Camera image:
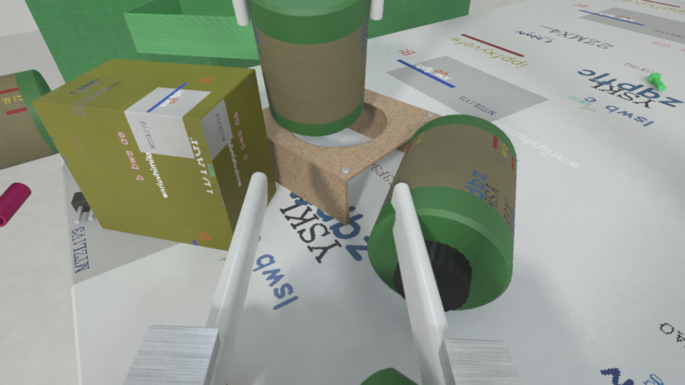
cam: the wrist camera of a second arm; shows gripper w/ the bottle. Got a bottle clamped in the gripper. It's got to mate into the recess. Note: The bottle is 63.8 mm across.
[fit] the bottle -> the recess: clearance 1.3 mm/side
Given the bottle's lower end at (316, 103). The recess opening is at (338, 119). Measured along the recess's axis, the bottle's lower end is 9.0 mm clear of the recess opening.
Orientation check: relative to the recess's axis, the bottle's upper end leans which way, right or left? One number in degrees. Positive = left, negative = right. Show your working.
Lower end at (316, 103)
50 mm back along its center line: (312, 39)
If it were straight, that would be at (310, 27)
The difference has a component of 1.3 px right
At about 1.7 px/mm, that's 1.3 / 1.7 = 0.8 mm
Its upper end leans asin(0.8 / 50) = 1° that way, so its lower end points left
Answer: -1
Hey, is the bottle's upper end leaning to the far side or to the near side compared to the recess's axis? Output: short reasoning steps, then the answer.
If it were straight, the bottle would be seen about 64° from end-on
It's seen about 47° from end-on
Its upper end leans 64 - 47 = 17° to the near side, so its lower end points to the far side
Answer: near side
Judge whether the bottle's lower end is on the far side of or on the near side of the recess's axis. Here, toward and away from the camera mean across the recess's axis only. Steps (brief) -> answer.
Lower end at (316, 103), recess at (338, 119)
Gap along the axis ≈ 9.0 mm
Pushed straight in, it lands at (317, 115)
Its miss has a component of 5.7 px to the far side
Scale that way ≈ 0.7 px/mm
Offset = 5.7 / 0.7 = 8.1 mm
Answer: far side
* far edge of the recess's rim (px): (336, 98)
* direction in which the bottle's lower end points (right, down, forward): [0.00, 0.56, 0.83]
